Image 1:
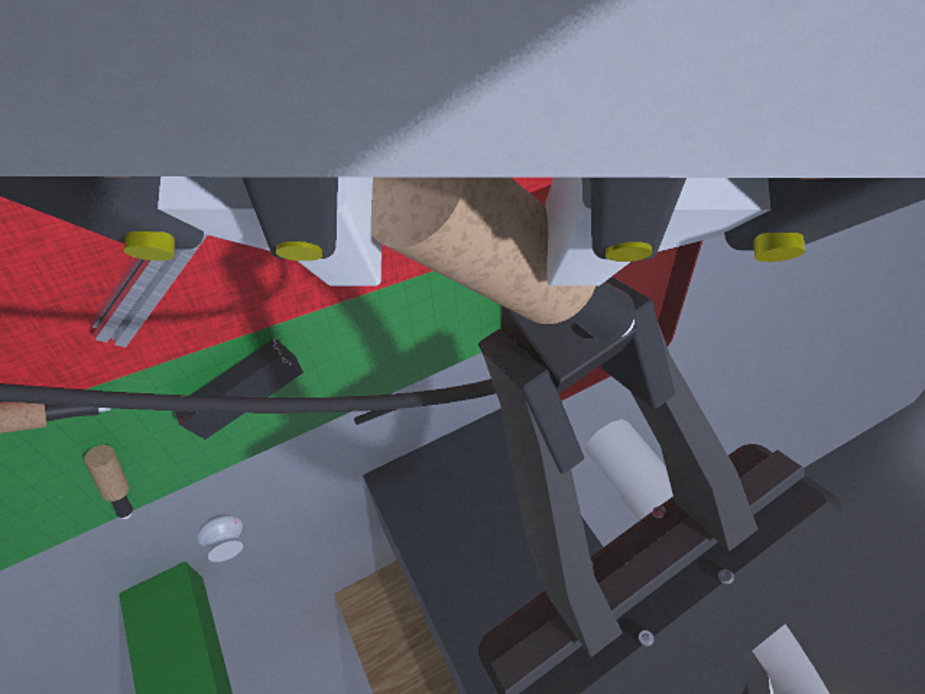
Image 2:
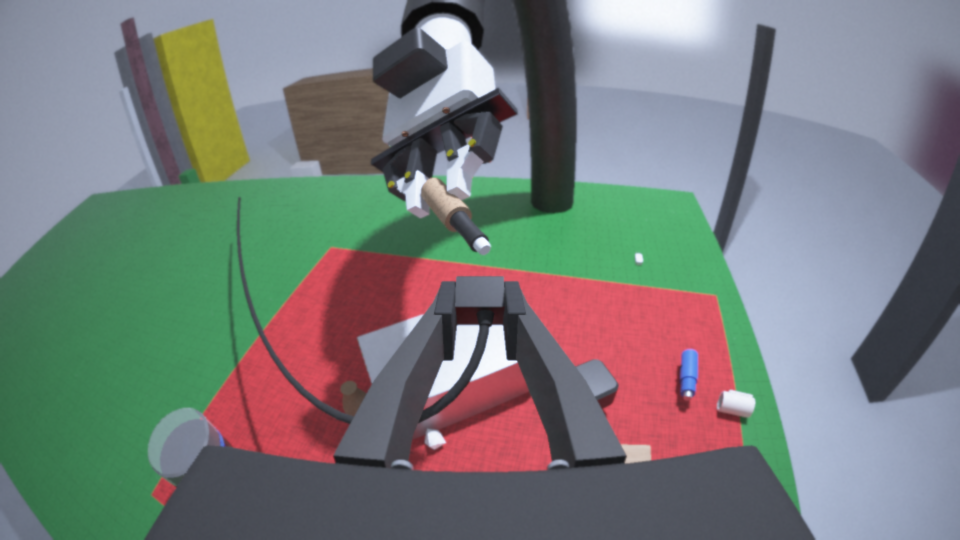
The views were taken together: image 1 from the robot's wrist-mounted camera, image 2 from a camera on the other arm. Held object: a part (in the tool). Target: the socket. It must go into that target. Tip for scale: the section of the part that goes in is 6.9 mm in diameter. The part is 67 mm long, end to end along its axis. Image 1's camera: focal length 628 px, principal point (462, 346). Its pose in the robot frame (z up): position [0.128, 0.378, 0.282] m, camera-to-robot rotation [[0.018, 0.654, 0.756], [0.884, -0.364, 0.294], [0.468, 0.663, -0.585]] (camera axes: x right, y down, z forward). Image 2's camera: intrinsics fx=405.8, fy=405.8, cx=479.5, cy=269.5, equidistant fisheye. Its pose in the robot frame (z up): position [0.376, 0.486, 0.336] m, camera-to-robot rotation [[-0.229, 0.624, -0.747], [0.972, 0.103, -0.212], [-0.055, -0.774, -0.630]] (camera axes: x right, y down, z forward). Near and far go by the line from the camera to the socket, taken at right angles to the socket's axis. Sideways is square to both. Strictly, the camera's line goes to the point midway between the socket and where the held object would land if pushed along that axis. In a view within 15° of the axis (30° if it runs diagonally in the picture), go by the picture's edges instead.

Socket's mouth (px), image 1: (587, 321)
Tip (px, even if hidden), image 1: (620, 322)
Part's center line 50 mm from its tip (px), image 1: (488, 234)
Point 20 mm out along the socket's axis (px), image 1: (603, 287)
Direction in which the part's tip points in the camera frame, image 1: [0.57, 0.21, 0.80]
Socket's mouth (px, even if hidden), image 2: (485, 283)
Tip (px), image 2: (485, 250)
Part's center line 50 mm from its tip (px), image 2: (443, 202)
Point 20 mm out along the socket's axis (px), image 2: (484, 249)
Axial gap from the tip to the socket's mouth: 15 mm
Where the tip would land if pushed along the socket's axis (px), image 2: (485, 276)
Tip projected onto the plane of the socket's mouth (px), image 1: (605, 344)
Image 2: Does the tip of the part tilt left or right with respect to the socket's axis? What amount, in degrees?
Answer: Right, 28 deg
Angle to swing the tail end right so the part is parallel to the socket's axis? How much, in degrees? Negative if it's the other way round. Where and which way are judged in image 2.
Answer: 28
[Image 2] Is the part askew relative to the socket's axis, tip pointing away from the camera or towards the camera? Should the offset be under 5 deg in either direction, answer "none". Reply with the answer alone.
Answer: Towards
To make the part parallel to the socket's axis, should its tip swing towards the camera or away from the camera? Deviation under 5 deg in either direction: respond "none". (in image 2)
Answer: Away
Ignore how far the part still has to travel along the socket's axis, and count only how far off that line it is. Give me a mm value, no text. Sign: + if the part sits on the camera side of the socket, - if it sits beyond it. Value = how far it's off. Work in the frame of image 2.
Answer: 7
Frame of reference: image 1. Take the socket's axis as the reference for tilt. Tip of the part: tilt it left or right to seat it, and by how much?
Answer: Left by 27°
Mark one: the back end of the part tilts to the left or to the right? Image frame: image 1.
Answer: left
